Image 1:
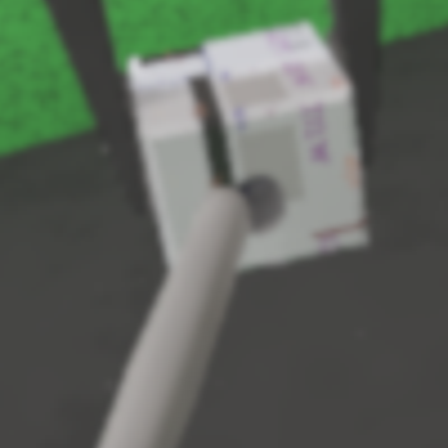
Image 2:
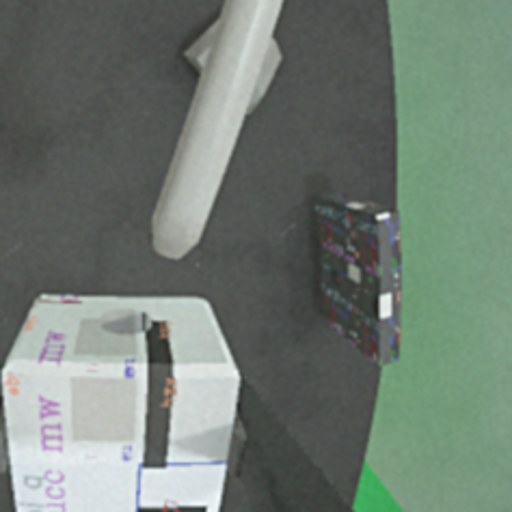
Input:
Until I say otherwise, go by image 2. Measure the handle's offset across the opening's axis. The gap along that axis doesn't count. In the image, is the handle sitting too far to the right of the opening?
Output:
Yes
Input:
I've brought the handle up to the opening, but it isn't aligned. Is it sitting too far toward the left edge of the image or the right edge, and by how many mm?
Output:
The right edge, 7.6 mm
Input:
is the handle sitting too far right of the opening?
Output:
yes
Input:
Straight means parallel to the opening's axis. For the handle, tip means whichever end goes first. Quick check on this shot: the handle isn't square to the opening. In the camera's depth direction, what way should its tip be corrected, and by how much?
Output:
Toward the camera, 6°
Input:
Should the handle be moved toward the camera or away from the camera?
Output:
away from the camera
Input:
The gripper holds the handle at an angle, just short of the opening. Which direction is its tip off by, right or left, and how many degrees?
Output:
Left, 16 degrees
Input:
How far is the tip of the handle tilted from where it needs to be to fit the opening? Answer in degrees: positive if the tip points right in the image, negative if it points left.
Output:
-16°
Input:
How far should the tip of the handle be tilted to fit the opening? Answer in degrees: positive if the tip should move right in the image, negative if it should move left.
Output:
+16°
